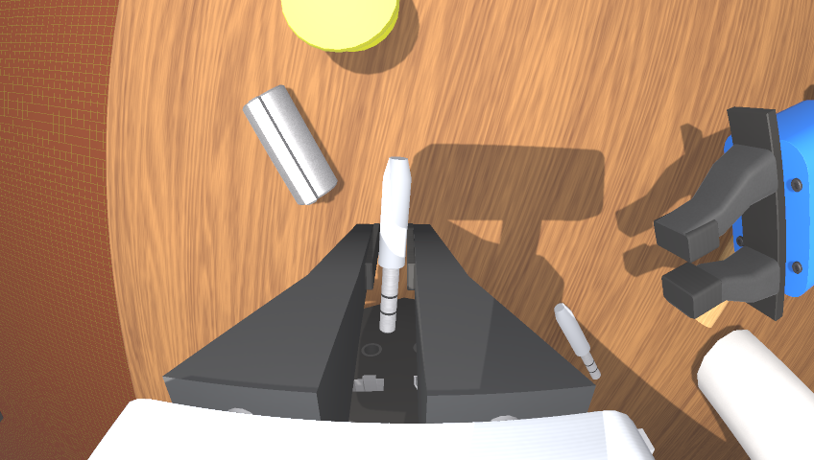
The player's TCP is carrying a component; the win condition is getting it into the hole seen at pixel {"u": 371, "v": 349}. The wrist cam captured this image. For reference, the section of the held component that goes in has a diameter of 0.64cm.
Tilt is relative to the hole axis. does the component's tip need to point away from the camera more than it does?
yes
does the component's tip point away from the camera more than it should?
no
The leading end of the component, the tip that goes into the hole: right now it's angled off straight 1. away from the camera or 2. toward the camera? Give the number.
2
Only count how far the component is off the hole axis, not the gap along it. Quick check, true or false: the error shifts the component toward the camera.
True
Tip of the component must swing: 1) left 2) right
2
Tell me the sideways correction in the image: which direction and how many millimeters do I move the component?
Left, 7 mm
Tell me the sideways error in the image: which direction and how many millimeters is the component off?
Right, 7 mm
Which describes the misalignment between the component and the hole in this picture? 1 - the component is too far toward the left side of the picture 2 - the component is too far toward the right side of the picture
2
